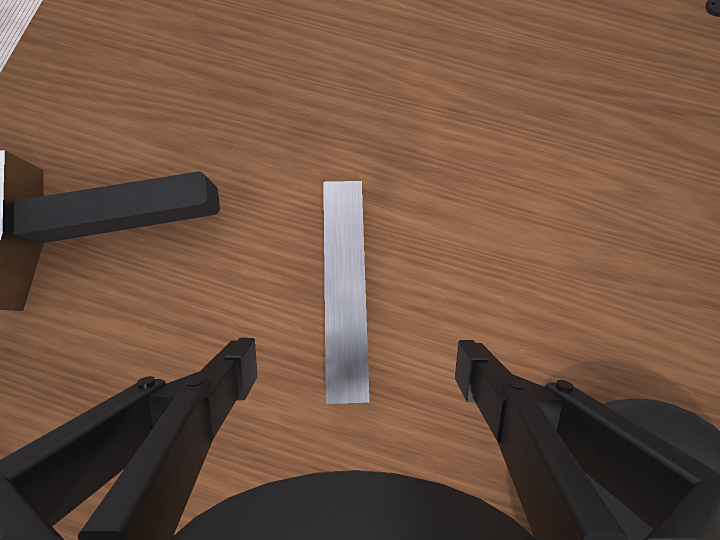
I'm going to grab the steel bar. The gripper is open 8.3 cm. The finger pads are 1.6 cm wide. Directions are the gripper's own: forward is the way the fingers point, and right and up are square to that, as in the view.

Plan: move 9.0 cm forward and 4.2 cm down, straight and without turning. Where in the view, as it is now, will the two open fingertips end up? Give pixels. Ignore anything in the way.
(299, 346) and (414, 347)

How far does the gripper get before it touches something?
All the way
